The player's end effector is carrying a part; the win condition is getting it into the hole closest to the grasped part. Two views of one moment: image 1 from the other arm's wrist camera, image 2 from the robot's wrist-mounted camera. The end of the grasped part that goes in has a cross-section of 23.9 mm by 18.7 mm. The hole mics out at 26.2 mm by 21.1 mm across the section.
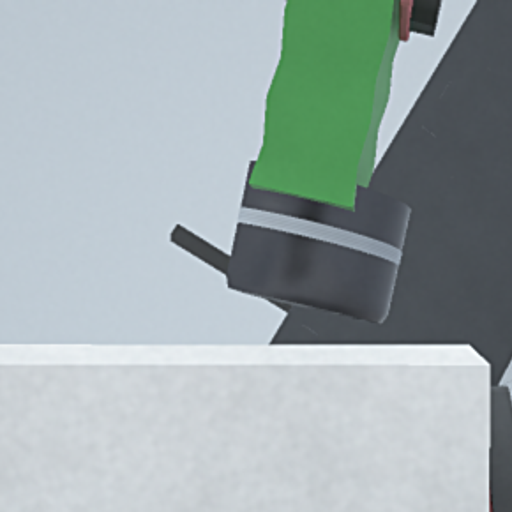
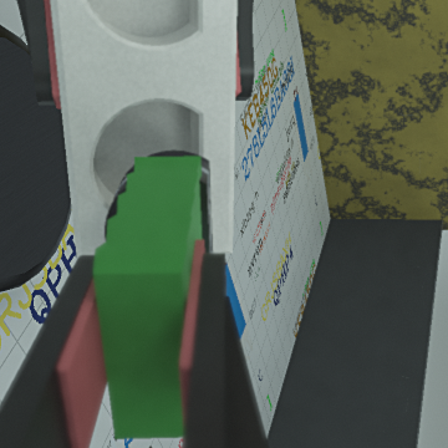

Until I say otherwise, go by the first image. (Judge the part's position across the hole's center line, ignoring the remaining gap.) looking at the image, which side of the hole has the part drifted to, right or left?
left

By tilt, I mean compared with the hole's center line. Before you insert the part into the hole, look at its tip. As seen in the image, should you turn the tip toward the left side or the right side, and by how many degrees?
The right side, 12 degrees

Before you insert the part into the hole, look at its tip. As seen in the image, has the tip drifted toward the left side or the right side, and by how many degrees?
The left side, 12 degrees

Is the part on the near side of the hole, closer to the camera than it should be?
No

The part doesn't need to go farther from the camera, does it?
No, it doesn't.
